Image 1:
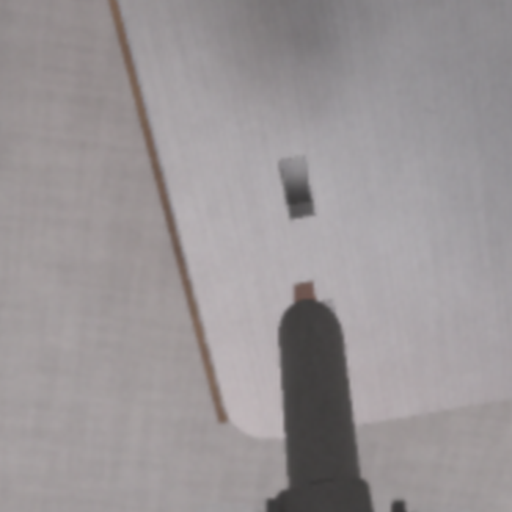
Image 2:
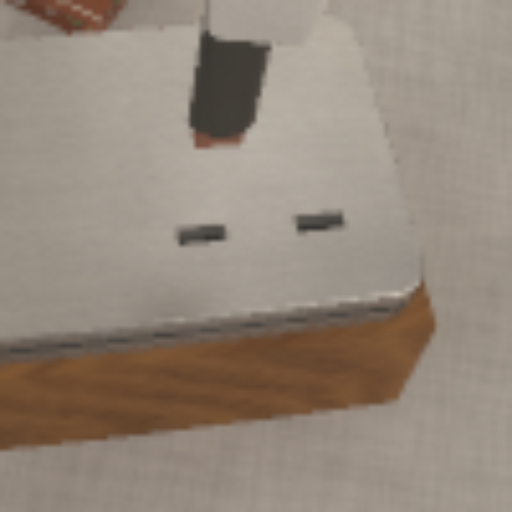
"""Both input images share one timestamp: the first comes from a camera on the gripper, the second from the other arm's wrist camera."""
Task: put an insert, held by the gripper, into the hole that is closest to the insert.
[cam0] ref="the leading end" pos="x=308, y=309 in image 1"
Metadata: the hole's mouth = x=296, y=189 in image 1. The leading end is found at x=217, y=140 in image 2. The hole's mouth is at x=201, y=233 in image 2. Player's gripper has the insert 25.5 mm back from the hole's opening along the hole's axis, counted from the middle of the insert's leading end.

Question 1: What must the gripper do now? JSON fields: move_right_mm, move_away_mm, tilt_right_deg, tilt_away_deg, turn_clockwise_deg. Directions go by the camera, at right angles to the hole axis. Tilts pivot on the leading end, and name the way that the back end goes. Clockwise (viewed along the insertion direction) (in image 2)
{"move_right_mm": 0.2, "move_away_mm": 0.0, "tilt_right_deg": 0, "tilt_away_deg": 0, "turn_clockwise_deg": 0}
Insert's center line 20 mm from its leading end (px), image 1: x=319, y=428
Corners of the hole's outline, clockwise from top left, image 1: x=278, y=161, x=303, y=156, x=315, y=216, x=290, y=221
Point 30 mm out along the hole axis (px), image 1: x=310, y=335
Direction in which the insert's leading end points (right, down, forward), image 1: [-0.02, -0.63, 0.78]
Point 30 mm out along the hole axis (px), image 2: x=222, y=122
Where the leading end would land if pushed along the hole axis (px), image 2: x=200, y=233
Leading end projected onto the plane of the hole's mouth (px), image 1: x=297, y=187
